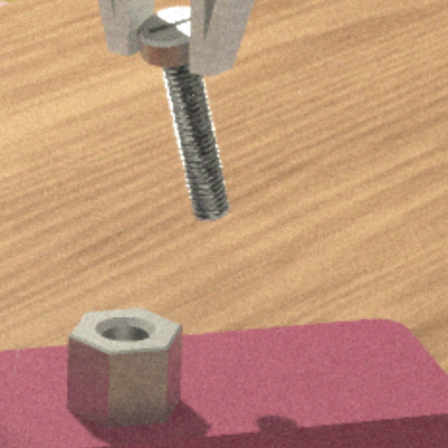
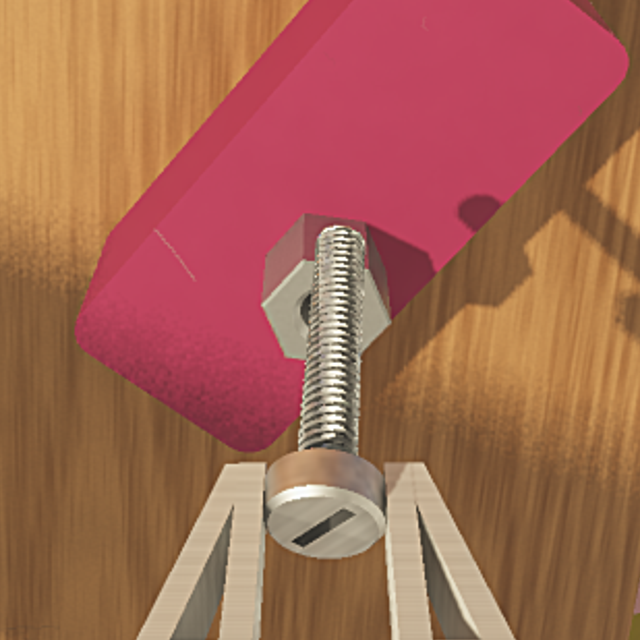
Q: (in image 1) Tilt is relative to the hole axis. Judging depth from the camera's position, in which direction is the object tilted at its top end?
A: Toward the camera's position
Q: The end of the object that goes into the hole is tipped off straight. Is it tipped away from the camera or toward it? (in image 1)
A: away
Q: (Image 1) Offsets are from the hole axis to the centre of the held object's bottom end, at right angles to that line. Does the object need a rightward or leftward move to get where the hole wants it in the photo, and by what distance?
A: Leftward, 12.7 mm
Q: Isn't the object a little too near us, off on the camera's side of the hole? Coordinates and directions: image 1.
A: No
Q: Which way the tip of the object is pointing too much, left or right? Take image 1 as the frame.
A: It points too much to the right.
